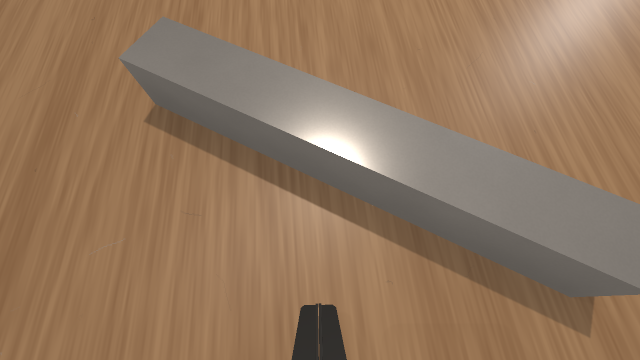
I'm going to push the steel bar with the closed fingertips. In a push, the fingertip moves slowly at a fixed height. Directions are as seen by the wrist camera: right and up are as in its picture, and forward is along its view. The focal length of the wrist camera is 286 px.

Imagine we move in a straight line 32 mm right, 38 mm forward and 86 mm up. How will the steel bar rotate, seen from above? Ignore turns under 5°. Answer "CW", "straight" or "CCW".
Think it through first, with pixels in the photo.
The push goes from [318, 312] to [389, 86].
In the photo, it goes mostly up.
The center of mass is at [349, 145].
The push's line passes right of the center of mass.
Pushing up, right of the center of mass, turns it counterclockwise.
Answer: CCW
